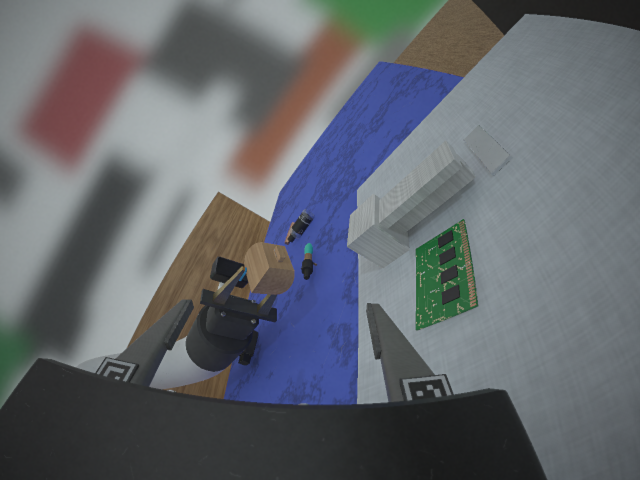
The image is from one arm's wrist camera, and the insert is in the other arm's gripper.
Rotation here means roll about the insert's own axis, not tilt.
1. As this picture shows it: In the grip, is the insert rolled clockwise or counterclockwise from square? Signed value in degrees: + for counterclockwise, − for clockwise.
14
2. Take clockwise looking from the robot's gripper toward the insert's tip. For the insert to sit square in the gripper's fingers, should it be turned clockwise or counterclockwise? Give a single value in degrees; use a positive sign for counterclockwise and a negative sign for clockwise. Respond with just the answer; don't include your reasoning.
14
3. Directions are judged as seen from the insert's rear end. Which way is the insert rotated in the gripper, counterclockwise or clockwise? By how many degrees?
Clockwise, 14°
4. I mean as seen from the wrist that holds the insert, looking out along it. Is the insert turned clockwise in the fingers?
Yes
